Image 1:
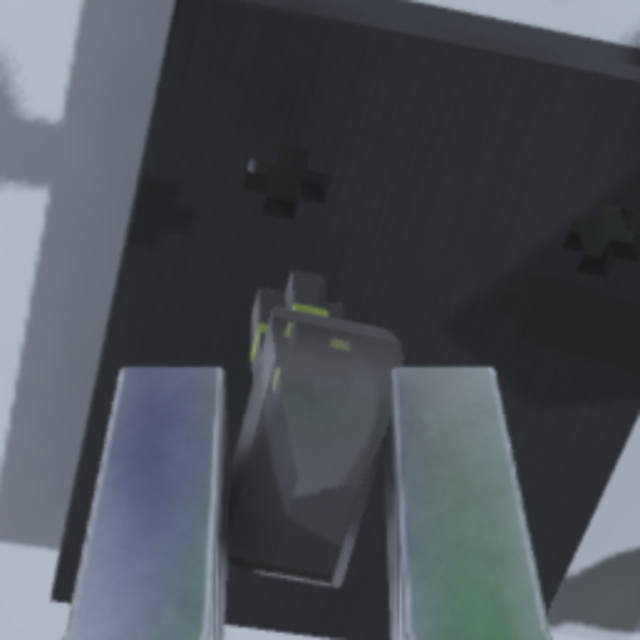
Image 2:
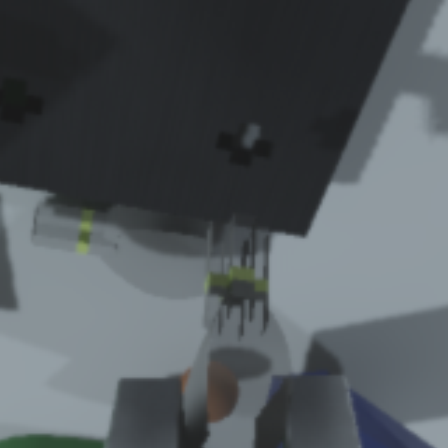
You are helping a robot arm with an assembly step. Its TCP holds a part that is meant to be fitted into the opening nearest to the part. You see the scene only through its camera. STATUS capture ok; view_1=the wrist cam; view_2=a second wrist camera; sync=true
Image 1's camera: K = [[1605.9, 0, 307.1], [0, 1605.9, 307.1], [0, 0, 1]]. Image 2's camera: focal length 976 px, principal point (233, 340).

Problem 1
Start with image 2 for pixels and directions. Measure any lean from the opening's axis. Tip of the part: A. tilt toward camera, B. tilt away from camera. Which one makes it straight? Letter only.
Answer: B
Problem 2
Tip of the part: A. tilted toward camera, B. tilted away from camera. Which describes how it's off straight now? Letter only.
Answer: A
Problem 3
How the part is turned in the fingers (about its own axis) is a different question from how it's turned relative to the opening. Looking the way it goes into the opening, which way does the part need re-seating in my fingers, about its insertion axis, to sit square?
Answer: Counterclockwise
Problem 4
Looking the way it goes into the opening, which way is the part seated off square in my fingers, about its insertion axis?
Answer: Clockwise
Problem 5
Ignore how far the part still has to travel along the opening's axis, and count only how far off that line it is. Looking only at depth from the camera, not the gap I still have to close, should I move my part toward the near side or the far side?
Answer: Toward the far side.
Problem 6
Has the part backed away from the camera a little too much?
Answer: No
